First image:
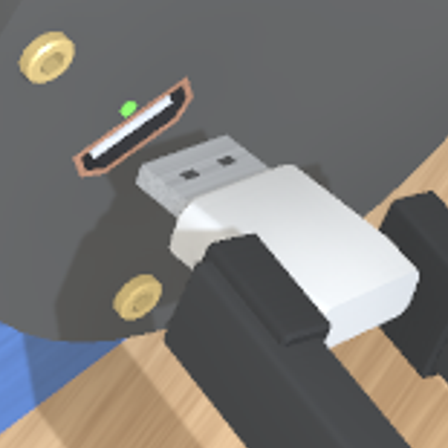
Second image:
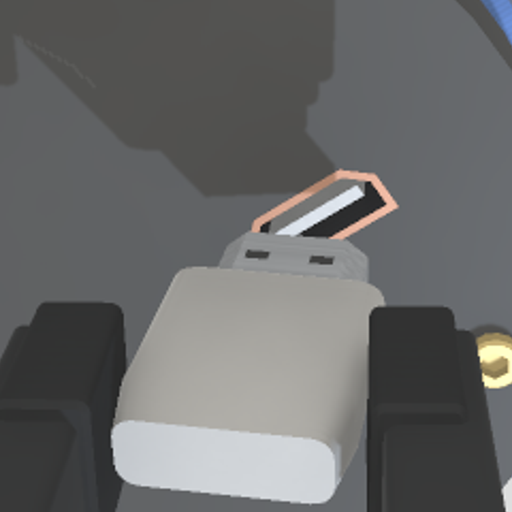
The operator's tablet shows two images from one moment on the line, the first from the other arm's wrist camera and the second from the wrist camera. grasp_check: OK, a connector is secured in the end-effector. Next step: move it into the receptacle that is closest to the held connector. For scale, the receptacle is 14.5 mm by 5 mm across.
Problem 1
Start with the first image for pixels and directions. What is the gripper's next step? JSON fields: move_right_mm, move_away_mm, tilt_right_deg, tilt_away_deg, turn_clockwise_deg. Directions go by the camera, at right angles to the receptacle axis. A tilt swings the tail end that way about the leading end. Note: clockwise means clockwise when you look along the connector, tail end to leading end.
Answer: {"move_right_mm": -1.0, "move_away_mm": -0.6, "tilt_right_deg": -7, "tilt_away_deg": -2, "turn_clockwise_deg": -35}
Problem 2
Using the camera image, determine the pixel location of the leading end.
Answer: (178, 163)
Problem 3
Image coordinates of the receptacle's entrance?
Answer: (135, 131)
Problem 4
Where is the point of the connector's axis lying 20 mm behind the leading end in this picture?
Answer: (296, 257)
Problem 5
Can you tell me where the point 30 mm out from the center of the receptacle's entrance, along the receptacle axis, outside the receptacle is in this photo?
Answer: (287, 294)
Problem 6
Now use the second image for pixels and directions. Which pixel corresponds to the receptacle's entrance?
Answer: (314, 220)
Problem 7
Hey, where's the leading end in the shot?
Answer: (298, 254)
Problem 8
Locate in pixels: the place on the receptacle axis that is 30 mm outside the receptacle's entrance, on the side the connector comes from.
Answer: (288, 381)
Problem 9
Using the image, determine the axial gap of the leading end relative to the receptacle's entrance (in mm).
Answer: 7 mm
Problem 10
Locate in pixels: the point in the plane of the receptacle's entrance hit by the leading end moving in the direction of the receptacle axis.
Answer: (303, 222)
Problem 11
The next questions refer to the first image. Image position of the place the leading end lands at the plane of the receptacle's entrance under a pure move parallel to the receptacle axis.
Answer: (144, 127)
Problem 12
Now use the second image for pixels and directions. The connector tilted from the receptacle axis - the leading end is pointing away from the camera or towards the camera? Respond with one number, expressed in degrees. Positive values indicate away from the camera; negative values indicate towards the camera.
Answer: -5
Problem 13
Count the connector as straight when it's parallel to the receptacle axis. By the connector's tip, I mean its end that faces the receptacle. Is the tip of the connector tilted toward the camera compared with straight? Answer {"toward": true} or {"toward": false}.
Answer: {"toward": true}
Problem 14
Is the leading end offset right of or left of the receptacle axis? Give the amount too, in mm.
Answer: left, 1 mm
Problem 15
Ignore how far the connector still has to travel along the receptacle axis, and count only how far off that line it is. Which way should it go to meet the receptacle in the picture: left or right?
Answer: Right
